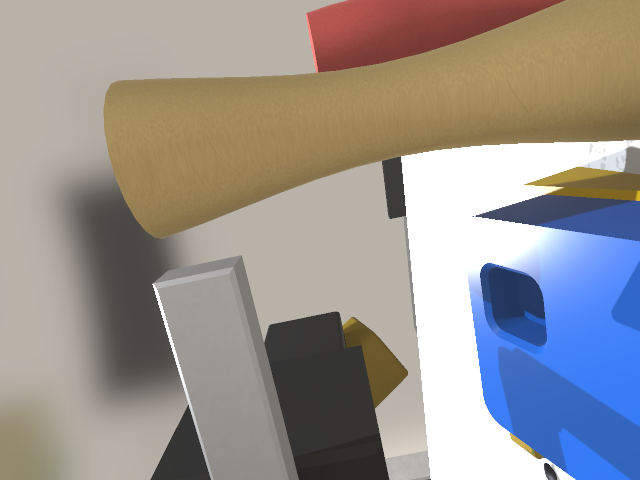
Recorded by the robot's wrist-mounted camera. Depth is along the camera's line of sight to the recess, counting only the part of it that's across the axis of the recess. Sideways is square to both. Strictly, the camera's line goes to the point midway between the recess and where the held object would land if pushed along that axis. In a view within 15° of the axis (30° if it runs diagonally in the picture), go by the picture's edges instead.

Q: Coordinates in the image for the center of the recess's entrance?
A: (511, 307)

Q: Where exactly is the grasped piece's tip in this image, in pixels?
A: (380, 343)

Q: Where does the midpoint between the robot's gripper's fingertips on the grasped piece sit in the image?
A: (319, 386)

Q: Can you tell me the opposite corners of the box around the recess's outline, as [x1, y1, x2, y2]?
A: [482, 265, 543, 353]

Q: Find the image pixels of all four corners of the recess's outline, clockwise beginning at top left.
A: (482, 265), (536, 281), (543, 353), (490, 328)

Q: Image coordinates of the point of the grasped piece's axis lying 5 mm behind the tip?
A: (368, 355)

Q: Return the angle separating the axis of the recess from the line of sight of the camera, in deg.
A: 53.4°

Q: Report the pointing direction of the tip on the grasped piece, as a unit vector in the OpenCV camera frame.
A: [0.73, -0.67, 0.15]

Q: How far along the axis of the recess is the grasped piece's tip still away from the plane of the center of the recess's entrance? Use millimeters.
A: 43 mm

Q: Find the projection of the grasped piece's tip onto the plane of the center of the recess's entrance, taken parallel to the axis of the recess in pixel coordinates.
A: (492, 300)

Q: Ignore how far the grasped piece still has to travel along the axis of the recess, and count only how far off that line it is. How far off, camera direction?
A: 8 mm too far from the camera.

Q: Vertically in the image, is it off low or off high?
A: High

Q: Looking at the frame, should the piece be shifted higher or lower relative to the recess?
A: Lower

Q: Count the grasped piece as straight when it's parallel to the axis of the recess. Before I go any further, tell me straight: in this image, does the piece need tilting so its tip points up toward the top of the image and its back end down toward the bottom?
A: No

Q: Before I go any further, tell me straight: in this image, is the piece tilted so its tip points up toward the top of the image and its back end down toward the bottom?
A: Yes

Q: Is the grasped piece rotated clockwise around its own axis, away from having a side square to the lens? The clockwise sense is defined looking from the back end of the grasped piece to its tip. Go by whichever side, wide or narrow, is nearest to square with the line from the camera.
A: yes

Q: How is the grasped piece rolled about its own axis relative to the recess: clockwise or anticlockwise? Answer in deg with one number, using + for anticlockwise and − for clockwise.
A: 1.8

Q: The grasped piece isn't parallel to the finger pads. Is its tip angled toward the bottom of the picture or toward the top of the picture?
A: up

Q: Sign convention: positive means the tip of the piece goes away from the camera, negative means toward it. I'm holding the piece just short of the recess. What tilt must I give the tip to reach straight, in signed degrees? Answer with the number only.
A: 15.9

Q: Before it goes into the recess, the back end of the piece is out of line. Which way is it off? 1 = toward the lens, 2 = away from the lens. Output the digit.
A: 2
